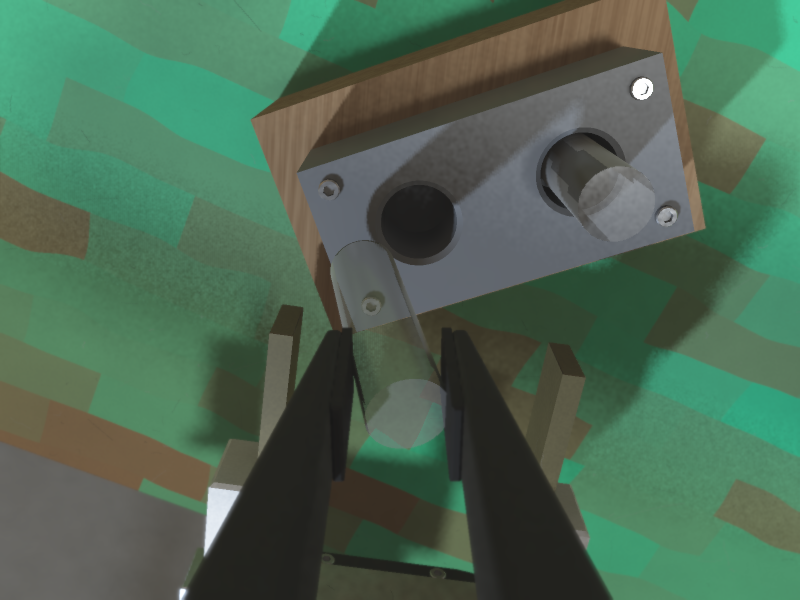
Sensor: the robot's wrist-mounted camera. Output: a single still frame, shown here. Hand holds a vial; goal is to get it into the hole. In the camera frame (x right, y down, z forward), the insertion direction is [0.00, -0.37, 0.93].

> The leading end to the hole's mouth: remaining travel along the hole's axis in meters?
0.0085 m

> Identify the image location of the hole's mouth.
(419, 223)

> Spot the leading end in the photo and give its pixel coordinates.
(362, 267)

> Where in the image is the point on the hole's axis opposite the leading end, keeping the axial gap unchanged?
(420, 235)

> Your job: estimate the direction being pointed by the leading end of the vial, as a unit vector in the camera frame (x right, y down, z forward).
[-0.18, -0.51, 0.84]

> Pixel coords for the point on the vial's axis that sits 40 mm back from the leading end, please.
(397, 378)

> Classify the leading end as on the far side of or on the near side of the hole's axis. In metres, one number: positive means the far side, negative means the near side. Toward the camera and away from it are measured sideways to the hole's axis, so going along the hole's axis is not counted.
0.0075

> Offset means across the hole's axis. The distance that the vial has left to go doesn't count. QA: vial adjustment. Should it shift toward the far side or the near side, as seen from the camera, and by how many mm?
Near side, 7.5 mm

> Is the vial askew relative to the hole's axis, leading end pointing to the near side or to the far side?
Near side

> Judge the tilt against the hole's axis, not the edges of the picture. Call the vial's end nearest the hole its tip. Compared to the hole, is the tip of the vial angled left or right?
Left.

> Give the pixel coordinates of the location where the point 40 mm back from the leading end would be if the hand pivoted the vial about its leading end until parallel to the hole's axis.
(351, 348)

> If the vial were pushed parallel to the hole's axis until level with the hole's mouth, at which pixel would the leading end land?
(363, 254)
